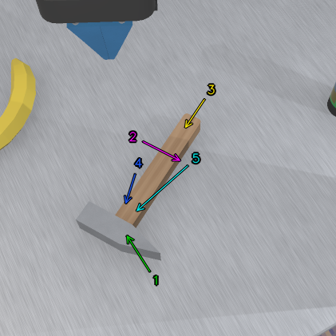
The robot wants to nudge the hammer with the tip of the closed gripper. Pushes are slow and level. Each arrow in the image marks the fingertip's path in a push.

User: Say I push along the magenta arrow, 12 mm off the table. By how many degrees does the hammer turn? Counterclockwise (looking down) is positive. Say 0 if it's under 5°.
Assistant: -16
